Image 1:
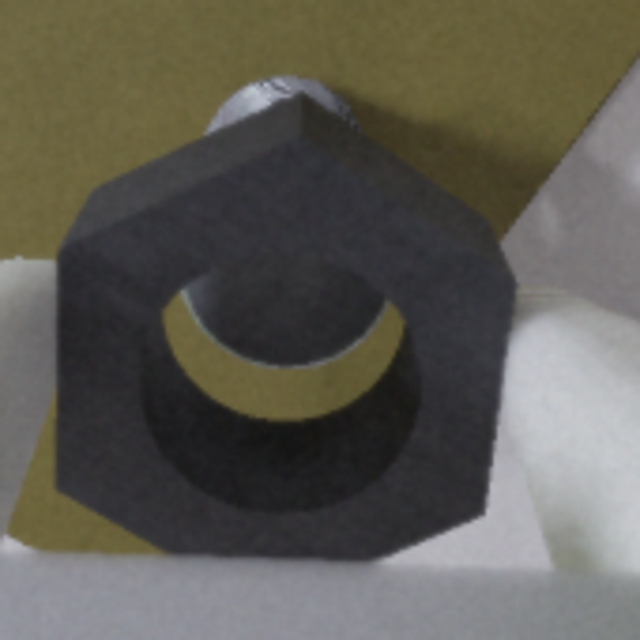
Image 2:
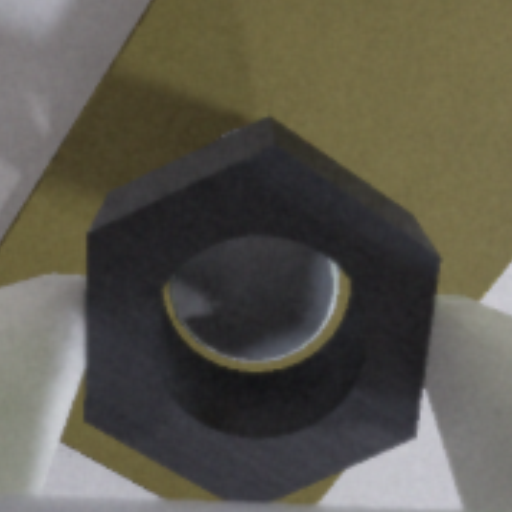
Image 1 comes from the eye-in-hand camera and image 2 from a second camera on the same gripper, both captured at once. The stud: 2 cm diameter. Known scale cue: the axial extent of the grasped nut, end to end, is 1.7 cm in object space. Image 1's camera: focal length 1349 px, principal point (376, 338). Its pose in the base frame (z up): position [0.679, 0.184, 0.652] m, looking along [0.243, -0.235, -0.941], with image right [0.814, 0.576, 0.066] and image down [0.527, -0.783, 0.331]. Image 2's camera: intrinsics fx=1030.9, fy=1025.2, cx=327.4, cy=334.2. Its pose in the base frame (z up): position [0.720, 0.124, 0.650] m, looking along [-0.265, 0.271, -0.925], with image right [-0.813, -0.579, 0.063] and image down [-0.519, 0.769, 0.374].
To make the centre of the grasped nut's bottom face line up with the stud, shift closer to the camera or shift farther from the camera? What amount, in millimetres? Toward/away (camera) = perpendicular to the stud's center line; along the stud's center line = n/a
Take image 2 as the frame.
farther, 2 mm
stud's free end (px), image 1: (288, 268)
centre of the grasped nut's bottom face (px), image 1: (284, 309)
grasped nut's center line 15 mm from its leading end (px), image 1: (281, 377)
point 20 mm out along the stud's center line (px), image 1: (289, 346)
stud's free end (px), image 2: (254, 287)
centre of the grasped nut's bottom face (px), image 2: (257, 285)
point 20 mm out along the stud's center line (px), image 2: (253, 356)
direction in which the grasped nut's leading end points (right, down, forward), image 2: [-0.08, -0.35, 0.93]
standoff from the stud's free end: 5 mm
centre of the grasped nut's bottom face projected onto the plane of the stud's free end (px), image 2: (257, 270)
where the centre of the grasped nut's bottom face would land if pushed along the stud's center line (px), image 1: (284, 291)

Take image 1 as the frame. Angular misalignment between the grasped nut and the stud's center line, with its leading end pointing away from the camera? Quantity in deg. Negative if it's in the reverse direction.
-1
